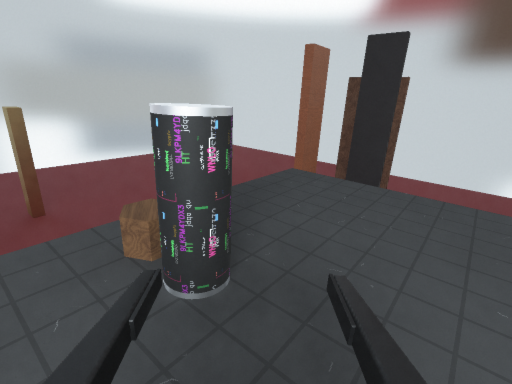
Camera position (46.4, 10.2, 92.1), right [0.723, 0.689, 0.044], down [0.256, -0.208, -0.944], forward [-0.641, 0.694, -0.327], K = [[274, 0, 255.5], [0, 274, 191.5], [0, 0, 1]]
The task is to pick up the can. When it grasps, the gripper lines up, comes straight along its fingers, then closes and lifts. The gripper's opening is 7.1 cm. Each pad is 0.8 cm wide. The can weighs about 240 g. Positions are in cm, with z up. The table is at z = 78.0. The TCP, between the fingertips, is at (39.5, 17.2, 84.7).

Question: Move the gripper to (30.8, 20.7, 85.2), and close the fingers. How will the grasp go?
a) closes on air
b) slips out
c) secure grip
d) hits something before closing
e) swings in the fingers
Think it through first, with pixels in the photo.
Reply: Open fingertips: (145, 194) and (245, 198)
Their height above the table: 7.2 cm
Way in: clear.
The fingers overlap it by 2.1 cm from their tips.
Width at the pads: 5.1 cm
Once gripped, the pads press on it about 15° from head-on.
Weight: about 240 g
Center of mass: (195, 200)
The pads can hold that.
Answer: c
